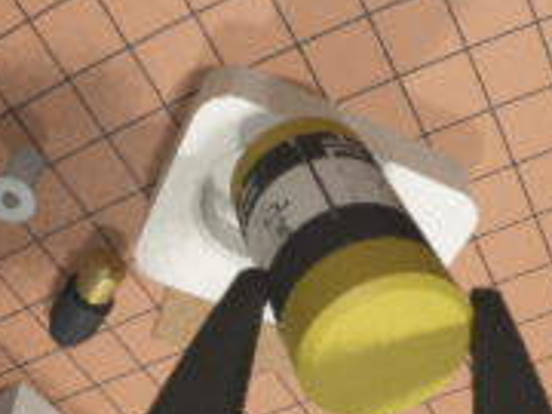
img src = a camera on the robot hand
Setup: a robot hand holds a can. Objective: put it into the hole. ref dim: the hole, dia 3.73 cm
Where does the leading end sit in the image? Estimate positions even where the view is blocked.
[299, 178]
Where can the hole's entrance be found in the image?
[270, 210]
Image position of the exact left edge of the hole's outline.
[198, 208]
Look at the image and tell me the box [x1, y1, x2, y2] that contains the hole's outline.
[198, 148, 341, 267]
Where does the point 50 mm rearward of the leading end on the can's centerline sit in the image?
[362, 300]
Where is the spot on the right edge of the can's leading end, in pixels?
[361, 173]
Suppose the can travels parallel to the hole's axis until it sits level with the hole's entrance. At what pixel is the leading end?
[300, 169]
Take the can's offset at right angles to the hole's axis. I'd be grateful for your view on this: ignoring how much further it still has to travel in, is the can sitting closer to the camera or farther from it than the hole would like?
closer
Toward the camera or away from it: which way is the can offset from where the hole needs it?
Toward
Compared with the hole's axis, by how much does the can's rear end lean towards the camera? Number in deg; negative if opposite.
2
